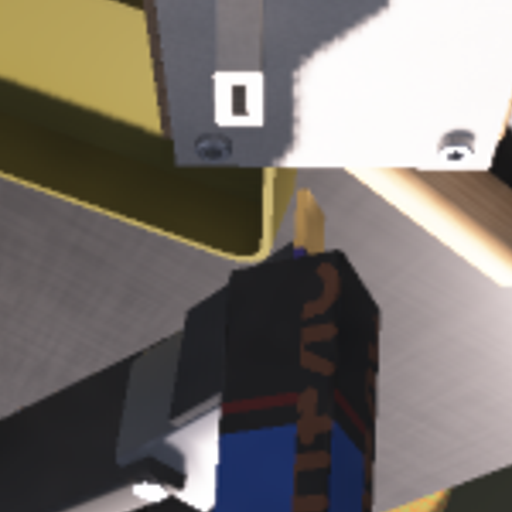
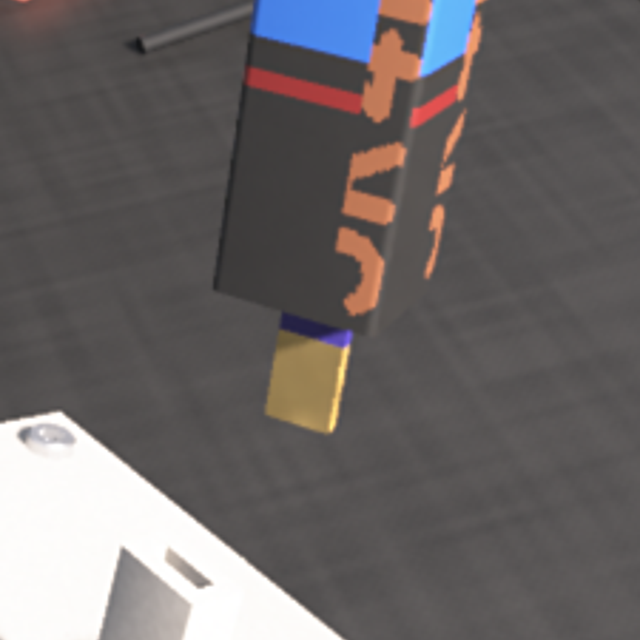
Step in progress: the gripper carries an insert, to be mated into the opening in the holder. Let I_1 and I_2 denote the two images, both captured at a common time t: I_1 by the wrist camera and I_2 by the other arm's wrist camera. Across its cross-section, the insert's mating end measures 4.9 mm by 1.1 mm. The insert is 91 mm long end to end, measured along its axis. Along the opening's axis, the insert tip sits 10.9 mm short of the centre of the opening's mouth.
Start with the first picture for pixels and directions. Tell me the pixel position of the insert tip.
(311, 202)
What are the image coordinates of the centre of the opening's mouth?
(239, 100)
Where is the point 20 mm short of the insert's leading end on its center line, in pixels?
(301, 383)
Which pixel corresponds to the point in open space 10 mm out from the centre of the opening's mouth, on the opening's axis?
(237, 191)
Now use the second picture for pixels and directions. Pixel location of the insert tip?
(299, 421)
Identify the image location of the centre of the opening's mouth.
(182, 566)
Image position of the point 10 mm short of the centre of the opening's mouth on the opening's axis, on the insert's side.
(214, 445)
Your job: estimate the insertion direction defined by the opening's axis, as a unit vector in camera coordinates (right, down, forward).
[-0.22, 0.85, 0.48]
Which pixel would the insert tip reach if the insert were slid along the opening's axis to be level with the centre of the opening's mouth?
(262, 550)
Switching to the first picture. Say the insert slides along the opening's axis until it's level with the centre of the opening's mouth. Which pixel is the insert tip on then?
(311, 104)
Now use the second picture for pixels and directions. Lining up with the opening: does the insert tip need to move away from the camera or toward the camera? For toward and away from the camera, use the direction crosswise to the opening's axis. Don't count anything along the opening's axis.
toward
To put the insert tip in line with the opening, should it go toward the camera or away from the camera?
toward
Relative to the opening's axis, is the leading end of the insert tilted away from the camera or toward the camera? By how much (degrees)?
1° toward
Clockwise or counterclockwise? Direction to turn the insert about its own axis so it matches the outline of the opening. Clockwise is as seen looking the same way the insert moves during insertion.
clockwise
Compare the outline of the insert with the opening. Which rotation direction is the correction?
Clockwise
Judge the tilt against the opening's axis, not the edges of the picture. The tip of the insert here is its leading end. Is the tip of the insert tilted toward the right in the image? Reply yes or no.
yes
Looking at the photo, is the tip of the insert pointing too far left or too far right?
It's pointing too far right.
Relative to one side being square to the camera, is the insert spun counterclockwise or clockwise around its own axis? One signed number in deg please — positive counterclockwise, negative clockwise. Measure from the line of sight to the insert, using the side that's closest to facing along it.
-18
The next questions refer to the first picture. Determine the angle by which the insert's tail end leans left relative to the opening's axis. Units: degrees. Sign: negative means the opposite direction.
3
